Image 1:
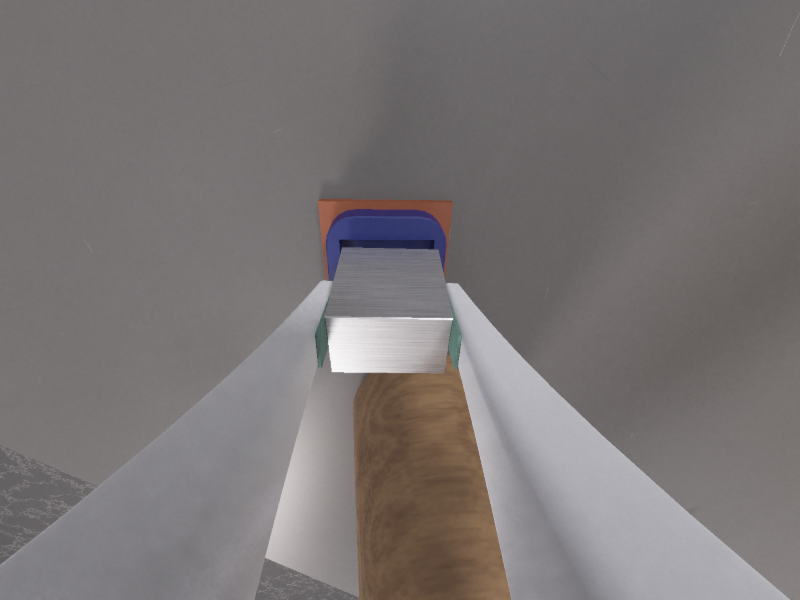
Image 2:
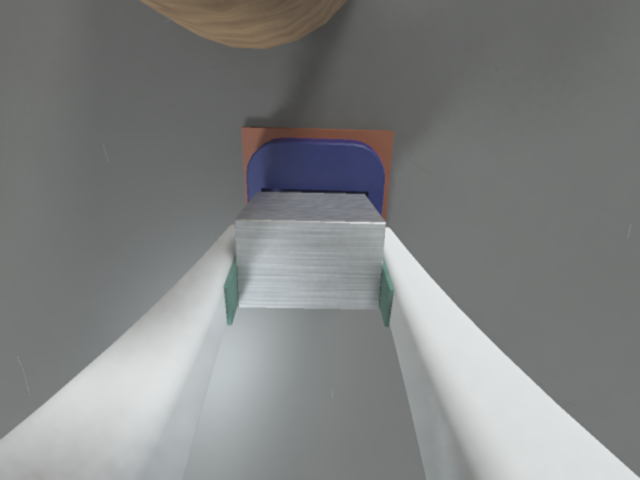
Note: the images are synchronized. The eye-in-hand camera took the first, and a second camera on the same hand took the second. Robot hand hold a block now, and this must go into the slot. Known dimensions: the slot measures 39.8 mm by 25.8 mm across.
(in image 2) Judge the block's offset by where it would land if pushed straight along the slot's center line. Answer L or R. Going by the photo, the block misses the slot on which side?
L
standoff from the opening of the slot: 4.9 mm
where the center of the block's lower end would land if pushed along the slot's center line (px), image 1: [389, 268]
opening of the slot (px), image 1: [386, 267]

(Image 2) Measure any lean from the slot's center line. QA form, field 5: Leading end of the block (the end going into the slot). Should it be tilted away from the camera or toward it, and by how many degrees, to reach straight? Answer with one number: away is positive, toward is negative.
-6°
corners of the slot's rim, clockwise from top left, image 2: [261, 188], [368, 191], [363, 255], [263, 251]
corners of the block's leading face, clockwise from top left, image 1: [342, 246], [438, 249], [432, 298], [346, 296]
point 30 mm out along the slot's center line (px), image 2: [309, 255]
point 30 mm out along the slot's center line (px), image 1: [389, 303]
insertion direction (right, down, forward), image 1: [-0.07, -0.51, 0.86]
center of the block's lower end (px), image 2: [310, 225]
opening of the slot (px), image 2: [314, 222]
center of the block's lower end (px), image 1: [390, 273]
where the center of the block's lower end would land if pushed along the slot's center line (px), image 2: [311, 221]

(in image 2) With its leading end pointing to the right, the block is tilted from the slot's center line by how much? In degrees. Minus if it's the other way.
-2

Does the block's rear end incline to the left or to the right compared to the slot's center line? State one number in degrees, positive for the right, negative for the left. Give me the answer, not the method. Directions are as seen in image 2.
2
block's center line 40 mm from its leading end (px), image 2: [309, 261]
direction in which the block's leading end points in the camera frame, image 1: [-0.01, -0.60, 0.80]

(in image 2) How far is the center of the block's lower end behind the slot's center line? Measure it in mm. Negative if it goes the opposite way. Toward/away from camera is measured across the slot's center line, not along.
-0.3

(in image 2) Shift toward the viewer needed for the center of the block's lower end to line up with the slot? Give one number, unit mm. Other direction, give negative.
-0.3

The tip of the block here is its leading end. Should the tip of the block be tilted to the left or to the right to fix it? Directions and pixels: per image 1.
The tip should be tilted to the left.

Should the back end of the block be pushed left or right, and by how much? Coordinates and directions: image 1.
Right, 3°
